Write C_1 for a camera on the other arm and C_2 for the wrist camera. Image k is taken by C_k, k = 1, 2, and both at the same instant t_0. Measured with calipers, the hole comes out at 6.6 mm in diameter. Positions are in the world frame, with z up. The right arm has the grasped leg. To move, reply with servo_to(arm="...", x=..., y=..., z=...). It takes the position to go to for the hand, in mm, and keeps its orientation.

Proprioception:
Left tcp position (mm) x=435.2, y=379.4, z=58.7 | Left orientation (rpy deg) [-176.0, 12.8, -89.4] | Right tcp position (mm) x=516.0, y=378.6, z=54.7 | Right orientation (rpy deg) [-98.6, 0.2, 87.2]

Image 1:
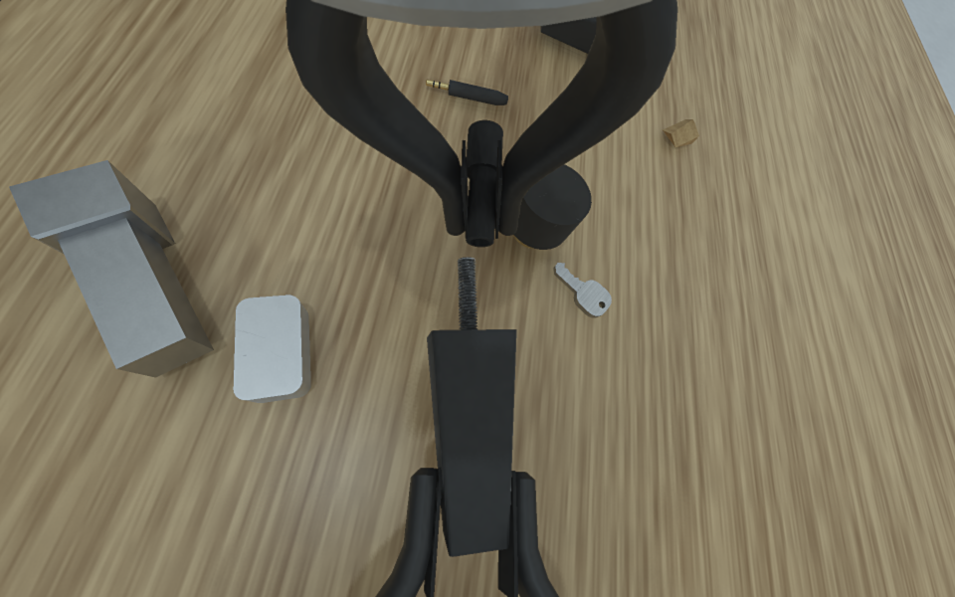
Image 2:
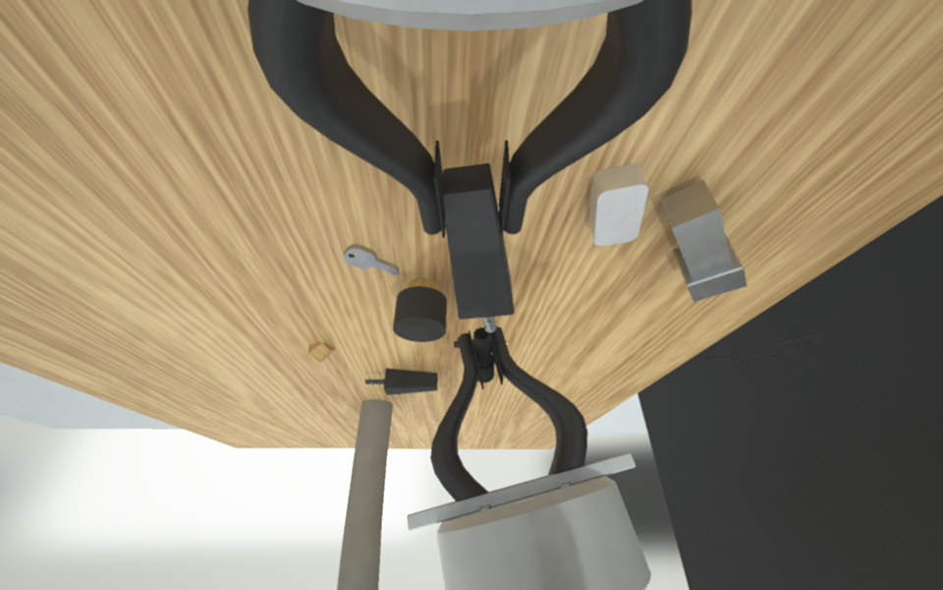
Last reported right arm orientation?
[-98.6, 0.2, 87.2]
